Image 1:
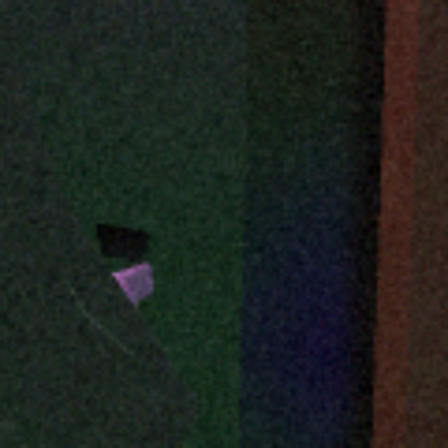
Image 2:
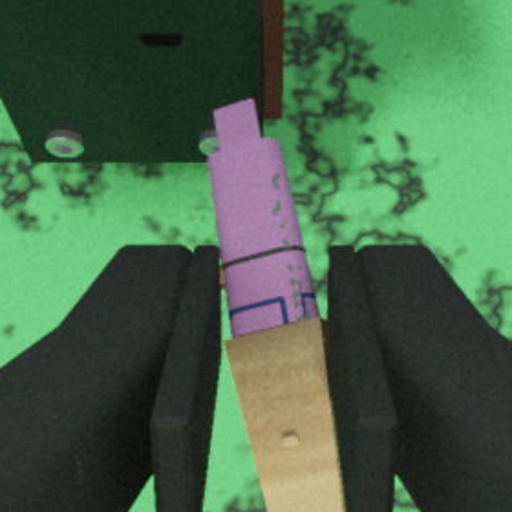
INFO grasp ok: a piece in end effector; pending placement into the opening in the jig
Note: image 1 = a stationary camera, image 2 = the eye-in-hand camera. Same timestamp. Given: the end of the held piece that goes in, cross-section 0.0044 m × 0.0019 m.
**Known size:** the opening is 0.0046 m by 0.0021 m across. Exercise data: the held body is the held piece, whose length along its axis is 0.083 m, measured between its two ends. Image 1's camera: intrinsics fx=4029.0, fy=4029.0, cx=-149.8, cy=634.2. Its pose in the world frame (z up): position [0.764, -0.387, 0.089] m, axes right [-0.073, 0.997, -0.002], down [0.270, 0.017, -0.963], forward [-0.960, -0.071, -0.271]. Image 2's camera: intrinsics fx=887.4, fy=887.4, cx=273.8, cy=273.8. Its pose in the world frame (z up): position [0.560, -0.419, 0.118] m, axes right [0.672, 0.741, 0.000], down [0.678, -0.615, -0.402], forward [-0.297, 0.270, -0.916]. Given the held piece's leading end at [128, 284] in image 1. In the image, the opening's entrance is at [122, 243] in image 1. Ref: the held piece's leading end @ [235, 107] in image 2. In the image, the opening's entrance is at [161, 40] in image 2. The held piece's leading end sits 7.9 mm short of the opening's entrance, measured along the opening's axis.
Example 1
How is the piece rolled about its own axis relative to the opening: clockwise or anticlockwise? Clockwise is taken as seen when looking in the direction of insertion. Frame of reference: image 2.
Anticlockwise

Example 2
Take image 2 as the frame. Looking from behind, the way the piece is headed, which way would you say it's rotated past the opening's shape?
Counterclockwise.

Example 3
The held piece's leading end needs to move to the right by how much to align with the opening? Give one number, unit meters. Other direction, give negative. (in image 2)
-0.008

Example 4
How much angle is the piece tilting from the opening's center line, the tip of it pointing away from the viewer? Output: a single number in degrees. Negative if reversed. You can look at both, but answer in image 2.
-8

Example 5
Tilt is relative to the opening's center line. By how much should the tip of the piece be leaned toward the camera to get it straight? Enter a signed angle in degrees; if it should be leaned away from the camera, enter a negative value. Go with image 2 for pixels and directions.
-8°

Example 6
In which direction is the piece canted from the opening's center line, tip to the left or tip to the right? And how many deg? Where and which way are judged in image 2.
11 degrees left

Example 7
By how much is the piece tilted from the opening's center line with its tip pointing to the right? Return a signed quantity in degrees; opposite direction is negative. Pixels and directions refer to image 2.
-11
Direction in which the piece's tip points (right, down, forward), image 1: [0.58, -0.37, 0.73]
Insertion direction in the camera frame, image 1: [0.72, -0.19, 0.66]
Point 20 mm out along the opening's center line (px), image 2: [150, 212]
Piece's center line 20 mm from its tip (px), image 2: [270, 299]
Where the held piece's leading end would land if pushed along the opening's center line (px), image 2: [237, 43]
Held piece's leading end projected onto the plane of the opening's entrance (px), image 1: [212, 268]

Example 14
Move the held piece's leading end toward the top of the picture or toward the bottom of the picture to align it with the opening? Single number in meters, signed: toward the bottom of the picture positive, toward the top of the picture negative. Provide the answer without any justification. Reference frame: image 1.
-0.003

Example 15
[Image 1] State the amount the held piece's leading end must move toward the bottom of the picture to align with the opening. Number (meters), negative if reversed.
-0.003
